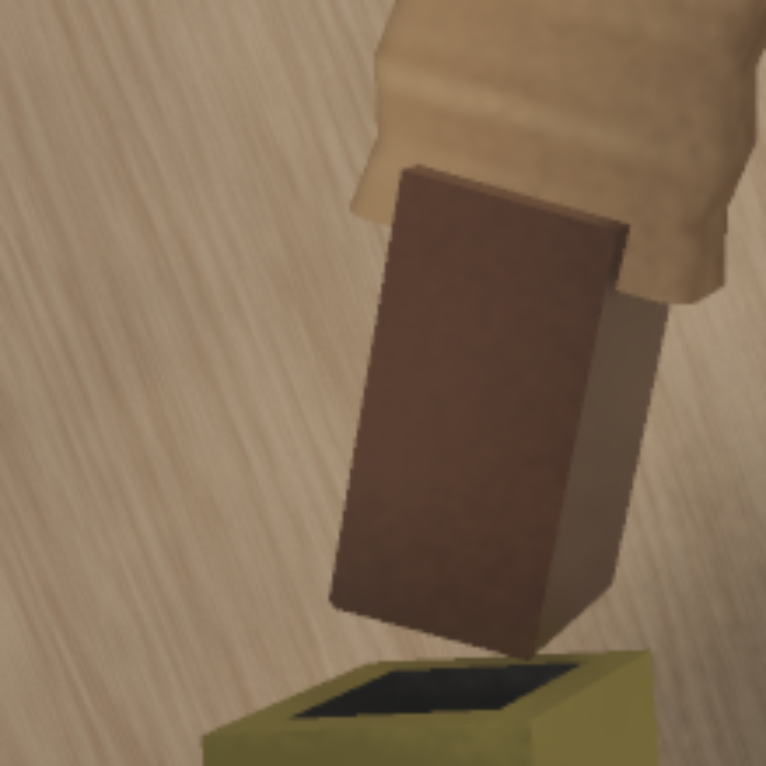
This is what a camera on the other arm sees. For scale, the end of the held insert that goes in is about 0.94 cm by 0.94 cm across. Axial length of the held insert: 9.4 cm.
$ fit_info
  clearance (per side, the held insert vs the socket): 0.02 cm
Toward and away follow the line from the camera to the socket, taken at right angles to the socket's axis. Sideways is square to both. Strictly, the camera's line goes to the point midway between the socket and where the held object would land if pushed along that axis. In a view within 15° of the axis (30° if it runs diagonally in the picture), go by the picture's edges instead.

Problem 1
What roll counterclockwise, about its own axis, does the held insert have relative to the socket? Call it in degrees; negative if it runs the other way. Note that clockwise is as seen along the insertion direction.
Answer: 0
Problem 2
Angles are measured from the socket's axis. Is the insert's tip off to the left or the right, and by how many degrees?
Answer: The left, 13°
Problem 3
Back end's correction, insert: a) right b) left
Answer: b
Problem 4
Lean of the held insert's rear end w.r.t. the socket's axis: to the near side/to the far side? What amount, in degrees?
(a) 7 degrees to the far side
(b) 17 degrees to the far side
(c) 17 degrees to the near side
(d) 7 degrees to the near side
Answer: c
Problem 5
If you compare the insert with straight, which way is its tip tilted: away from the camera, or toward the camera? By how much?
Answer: Away from the camera, 17 degrees
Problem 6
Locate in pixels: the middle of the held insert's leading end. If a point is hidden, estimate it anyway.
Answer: (476,600)
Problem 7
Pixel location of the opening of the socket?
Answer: (443,689)
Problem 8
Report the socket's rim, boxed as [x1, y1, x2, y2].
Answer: [285, 661, 586, 719]
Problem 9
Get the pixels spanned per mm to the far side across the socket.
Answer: 4.0
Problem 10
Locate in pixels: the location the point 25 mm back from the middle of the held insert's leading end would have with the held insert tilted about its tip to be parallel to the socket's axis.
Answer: (433,73)
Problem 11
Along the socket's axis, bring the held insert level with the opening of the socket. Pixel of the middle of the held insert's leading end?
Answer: (483,687)
